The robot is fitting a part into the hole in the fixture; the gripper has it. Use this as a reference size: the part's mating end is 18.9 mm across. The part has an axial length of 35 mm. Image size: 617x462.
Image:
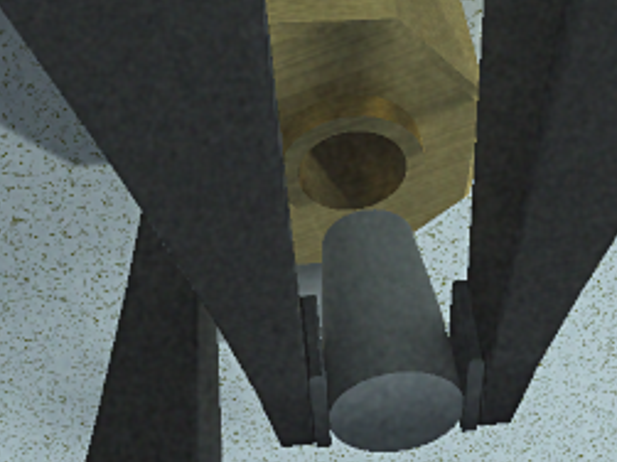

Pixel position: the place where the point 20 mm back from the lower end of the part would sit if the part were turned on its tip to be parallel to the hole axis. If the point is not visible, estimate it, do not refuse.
(385, 341)
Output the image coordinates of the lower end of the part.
(367, 243)
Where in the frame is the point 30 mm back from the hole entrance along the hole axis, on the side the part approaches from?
(375, 305)
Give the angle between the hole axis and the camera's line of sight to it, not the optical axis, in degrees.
46
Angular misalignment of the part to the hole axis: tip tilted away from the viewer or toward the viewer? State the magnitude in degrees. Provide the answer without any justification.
3° away
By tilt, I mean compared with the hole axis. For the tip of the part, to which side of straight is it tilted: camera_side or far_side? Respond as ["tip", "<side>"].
["tip", "far_side"]
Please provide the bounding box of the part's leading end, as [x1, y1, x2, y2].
[322, 209, 413, 274]
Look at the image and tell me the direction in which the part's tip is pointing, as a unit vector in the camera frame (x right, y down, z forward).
[-0.13, -0.80, 0.58]
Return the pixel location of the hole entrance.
(352, 172)
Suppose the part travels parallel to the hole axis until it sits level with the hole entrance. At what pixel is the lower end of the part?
(351, 150)
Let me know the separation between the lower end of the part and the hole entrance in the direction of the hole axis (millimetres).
21.3
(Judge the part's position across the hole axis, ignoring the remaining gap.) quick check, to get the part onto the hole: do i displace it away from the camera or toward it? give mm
away from the camera, 5.3 mm
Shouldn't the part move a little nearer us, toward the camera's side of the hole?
No
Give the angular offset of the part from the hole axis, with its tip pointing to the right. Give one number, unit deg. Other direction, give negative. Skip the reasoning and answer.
0
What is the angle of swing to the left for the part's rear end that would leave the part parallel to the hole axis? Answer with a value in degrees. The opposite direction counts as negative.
0
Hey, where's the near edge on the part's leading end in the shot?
(362, 210)
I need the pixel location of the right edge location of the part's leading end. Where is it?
(413, 235)
